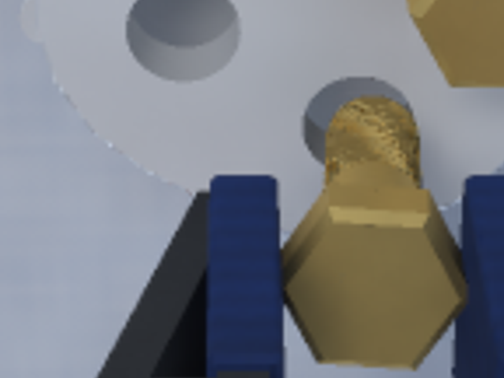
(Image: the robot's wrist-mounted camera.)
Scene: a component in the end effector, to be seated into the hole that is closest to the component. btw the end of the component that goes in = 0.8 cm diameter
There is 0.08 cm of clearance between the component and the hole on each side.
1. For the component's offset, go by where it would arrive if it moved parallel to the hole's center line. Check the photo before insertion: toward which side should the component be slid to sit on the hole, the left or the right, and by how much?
The left, 1.1 mm
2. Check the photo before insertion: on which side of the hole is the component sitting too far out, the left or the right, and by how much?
The right, 1.1 mm
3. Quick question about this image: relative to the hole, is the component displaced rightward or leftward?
It's displaced rightward.
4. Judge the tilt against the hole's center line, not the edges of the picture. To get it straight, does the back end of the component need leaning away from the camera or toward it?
Away from the camera
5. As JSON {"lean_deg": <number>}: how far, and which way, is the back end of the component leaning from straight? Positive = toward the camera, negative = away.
{"lean_deg": 8}
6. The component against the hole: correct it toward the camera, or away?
toward the camera
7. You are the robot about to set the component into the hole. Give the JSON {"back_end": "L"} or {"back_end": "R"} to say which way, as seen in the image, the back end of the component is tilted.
{"back_end": "L"}
